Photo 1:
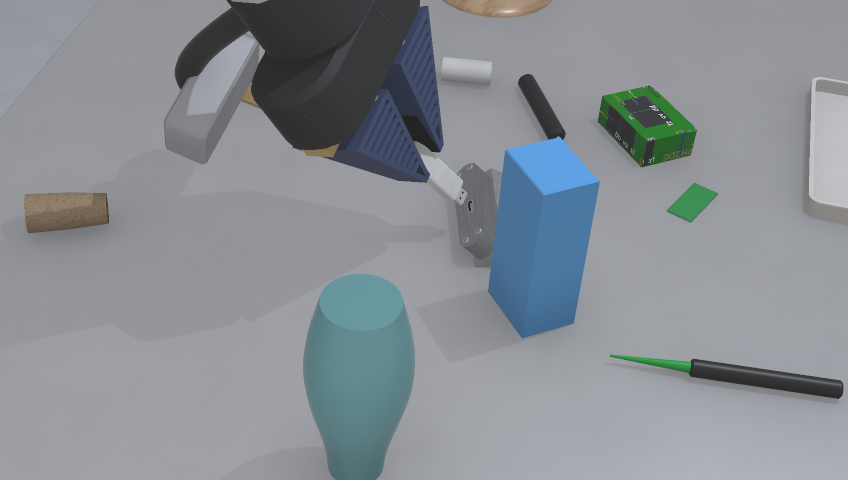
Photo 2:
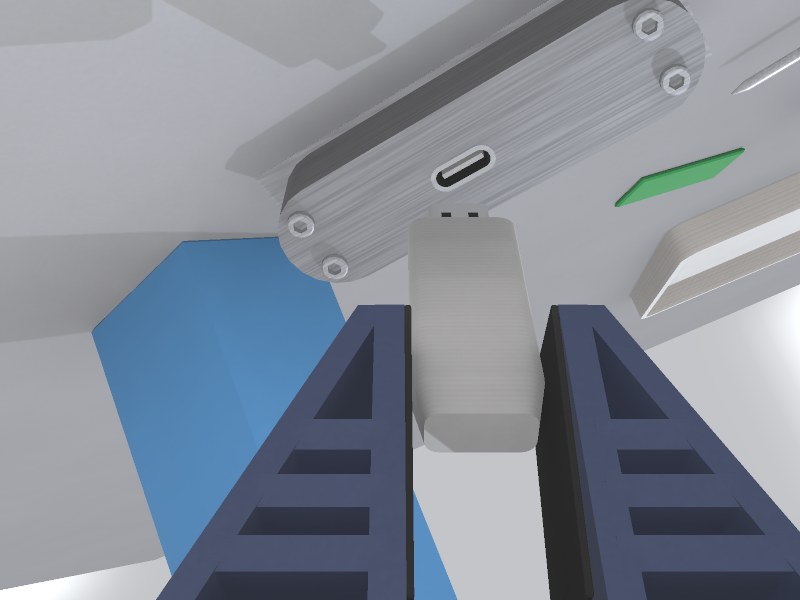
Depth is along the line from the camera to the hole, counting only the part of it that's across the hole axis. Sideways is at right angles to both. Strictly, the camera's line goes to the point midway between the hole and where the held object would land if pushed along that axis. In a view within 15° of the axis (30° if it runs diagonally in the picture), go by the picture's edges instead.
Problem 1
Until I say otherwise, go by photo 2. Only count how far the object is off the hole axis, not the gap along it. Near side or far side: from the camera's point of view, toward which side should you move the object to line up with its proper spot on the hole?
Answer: Near side
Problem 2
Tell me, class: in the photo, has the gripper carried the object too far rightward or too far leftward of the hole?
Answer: It has carried it too far leftward.
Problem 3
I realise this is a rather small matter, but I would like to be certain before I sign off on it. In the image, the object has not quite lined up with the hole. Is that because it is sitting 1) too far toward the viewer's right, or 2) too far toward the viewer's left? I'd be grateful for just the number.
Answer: 2
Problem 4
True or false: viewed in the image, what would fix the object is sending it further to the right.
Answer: True
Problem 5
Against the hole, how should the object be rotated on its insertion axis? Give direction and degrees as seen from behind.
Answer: Anticlockwise 33°
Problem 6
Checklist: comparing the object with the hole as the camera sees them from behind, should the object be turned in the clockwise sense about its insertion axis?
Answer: No
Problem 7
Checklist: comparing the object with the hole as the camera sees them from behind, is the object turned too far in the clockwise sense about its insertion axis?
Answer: Yes
